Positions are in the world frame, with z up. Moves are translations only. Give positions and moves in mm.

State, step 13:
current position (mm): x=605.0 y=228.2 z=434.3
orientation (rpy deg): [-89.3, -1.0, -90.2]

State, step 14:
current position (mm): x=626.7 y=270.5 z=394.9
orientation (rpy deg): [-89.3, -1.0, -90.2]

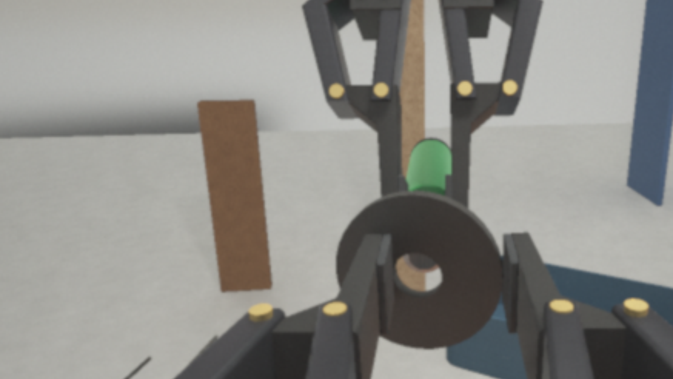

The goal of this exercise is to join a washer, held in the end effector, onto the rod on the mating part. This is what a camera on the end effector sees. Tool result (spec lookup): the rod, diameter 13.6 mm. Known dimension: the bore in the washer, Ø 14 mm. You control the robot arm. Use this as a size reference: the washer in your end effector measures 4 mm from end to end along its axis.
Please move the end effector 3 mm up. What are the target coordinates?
x=626.7 y=270.5 z=397.9
